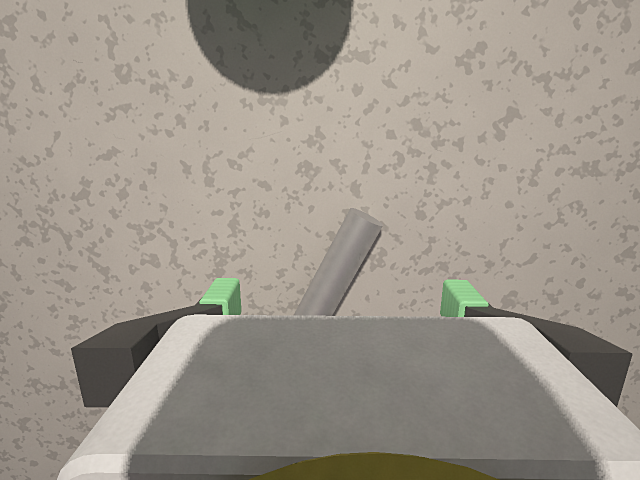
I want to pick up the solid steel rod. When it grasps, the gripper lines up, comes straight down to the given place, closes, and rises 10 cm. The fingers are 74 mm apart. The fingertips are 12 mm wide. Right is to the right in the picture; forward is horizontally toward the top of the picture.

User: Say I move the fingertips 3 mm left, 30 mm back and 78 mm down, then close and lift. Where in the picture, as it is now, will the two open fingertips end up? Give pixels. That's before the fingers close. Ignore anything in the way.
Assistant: [267, 283] and [392, 284]

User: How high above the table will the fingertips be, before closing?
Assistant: 8 mm

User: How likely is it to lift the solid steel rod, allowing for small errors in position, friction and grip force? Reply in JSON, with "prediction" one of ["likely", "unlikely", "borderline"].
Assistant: {"prediction": "likely"}

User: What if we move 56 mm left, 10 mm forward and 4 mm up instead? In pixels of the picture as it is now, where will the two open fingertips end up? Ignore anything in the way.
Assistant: [78, 273] and [286, 274]

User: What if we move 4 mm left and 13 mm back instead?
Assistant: [231, 326] and [426, 327]
